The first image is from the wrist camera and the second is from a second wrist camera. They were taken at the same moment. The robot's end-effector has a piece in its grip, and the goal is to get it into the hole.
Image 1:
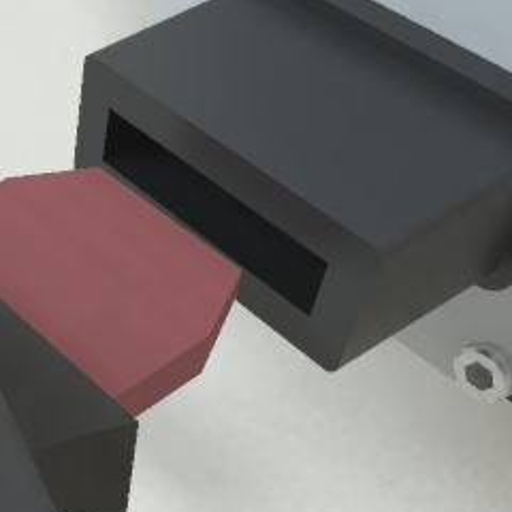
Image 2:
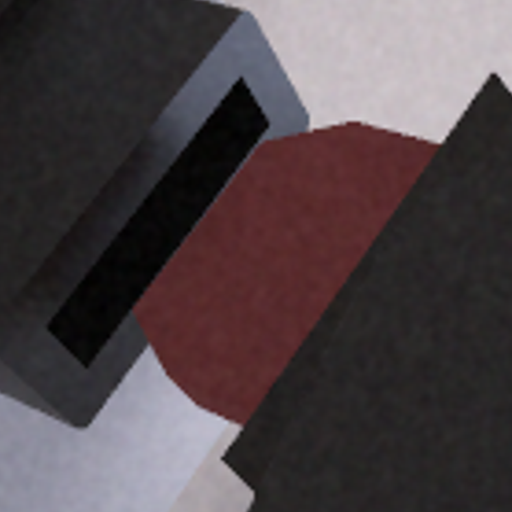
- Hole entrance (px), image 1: [204, 207]
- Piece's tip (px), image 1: [164, 229]
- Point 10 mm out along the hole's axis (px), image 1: [126, 248]
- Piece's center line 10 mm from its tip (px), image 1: [86, 277]
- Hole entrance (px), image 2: [165, 218]
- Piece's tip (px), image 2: [208, 235]
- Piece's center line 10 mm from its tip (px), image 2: [291, 264]
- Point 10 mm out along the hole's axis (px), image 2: [249, 248]
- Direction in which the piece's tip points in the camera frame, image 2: [-0.82, -0.29, 0.48]
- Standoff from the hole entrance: 0.0053 m
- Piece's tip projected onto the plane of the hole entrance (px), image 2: [164, 220]
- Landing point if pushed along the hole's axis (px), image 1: [205, 208]
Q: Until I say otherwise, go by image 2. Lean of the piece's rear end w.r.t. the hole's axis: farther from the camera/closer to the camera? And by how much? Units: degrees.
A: 4° closer
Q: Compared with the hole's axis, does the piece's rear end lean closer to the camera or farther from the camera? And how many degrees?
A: 4° closer
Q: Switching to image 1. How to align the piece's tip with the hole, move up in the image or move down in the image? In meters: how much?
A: 0.0001 m up
